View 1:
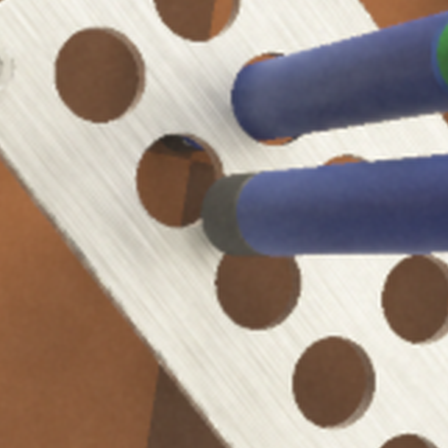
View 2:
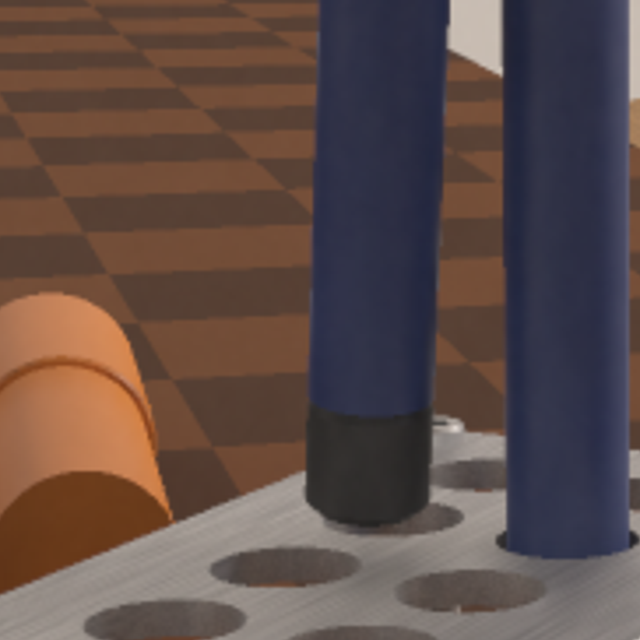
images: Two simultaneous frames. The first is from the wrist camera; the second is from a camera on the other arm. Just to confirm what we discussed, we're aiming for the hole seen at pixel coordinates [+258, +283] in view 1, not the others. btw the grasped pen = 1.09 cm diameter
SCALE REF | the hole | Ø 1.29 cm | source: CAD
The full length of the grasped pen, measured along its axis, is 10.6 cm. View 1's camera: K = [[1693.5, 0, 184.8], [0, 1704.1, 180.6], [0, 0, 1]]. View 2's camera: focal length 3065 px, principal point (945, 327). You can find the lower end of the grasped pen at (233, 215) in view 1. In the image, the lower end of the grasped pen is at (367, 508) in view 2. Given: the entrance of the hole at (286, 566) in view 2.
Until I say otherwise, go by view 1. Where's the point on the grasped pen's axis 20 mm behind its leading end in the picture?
(312, 210)
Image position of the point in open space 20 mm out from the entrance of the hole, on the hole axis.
(321, 285)
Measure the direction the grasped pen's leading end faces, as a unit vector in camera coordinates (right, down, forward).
[-0.47, 0.04, 0.88]
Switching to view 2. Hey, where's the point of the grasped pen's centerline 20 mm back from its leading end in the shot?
(374, 293)
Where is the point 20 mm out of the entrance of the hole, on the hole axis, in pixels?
(280, 339)
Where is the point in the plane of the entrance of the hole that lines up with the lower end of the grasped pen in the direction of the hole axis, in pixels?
(367, 540)
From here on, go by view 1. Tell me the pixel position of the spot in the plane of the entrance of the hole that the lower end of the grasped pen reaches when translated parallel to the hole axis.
(224, 215)
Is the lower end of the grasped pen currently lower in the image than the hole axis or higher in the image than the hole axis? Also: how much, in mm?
9 mm higher
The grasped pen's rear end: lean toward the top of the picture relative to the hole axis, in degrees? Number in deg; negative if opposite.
0
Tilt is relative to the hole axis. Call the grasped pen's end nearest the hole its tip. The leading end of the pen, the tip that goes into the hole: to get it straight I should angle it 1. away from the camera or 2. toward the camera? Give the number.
1
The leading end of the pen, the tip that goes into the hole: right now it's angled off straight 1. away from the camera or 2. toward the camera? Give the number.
2
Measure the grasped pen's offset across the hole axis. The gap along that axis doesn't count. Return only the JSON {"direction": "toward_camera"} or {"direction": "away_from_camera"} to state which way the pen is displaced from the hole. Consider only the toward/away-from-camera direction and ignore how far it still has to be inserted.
{"direction": "toward_camera"}
